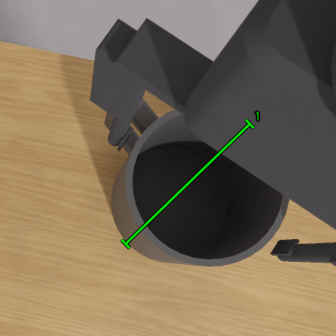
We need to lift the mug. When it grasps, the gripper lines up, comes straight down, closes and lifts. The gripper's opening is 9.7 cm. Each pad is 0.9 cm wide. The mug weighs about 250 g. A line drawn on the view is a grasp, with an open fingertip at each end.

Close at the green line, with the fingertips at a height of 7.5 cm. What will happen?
It's held firmly, and lifts cleanly.
